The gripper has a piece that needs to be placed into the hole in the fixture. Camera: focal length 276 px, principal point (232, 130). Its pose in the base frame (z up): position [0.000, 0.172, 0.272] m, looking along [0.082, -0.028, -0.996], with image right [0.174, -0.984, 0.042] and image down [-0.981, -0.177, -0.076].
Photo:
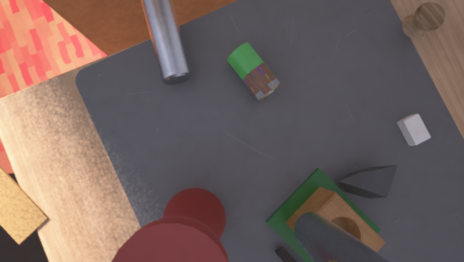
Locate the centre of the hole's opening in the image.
(343, 236)
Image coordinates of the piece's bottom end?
(311, 229)
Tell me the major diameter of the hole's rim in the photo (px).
38 px
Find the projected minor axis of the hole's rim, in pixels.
36 px
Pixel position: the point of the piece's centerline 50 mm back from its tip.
(334, 250)
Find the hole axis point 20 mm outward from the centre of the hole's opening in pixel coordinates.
(355, 244)
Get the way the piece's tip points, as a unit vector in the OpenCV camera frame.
[-0.01, 0.08, 1.00]
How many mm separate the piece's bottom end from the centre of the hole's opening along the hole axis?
0.6 mm
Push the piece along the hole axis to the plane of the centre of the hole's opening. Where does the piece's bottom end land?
(311, 229)
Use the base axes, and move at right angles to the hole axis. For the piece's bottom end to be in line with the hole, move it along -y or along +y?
-y
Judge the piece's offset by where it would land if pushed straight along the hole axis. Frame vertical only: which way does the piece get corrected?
Toward the bottom
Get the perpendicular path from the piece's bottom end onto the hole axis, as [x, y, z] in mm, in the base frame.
[-1.4, -27.2, 0.0]
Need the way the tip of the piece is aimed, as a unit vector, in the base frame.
[0.00, -0.04, -1.00]
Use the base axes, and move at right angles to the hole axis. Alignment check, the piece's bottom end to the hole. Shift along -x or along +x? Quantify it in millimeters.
-x, 1.4 mm
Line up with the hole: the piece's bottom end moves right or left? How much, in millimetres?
Right, 26.6 mm
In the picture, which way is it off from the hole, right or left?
left
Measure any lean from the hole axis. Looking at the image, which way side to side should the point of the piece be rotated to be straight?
Left
